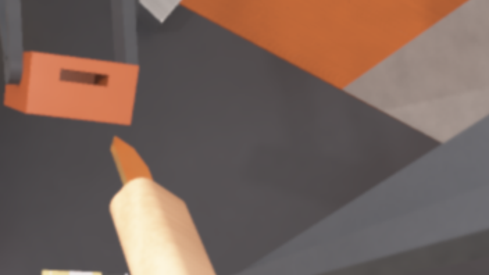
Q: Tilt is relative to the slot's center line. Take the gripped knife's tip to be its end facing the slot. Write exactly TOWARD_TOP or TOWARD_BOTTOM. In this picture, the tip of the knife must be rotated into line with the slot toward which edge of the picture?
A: TOWARD_BOTTOM

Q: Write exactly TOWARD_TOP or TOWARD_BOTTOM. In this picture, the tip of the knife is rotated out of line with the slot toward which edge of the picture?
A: TOWARD_TOP

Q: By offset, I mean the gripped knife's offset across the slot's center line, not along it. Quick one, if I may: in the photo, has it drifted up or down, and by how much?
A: Down, 17.7 mm

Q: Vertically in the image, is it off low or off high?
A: Low

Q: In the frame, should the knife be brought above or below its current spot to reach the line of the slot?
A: Above

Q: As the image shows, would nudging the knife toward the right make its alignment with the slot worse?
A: Yes

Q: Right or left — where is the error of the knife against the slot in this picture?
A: Right

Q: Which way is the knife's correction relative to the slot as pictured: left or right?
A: Left

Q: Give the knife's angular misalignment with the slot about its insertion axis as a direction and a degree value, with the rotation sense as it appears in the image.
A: clockwise 27 deg

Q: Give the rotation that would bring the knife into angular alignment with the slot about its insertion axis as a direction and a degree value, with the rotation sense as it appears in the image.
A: anticlockwise 27 deg
